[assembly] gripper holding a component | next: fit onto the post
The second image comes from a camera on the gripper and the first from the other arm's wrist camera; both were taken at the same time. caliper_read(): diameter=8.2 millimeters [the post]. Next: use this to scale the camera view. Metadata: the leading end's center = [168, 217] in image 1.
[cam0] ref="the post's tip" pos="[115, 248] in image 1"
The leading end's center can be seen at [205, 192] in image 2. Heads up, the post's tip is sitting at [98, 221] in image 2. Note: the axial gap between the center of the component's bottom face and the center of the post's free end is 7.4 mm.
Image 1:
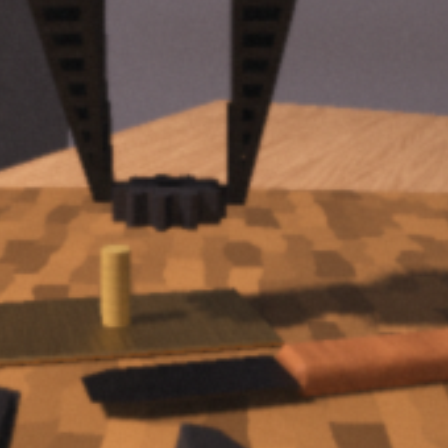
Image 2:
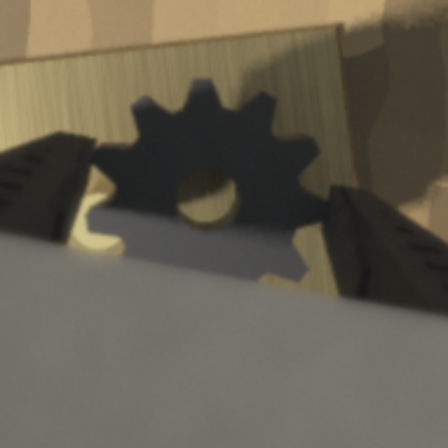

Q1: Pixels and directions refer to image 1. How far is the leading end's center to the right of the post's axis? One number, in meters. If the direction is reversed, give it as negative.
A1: +0.0151
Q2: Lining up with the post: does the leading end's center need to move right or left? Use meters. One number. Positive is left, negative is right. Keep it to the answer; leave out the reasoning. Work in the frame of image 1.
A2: +0.0151
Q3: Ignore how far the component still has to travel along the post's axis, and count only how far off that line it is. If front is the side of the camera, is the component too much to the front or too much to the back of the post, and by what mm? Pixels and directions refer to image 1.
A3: Too much to the back, 6.4 mm.
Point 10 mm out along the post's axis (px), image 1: [115, 214]
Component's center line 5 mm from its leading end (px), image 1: [168, 200]
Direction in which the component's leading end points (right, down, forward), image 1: [0.01, 0.95, 0.31]
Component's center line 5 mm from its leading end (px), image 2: [206, 196]
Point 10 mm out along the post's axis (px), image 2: [93, 232]
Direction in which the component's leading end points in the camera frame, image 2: [-0.05, 0.02, 1.00]
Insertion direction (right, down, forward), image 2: [-0.05, 0.01, 1.00]
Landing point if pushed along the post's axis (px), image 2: [203, 186]
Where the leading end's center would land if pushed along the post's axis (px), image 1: [168, 242]
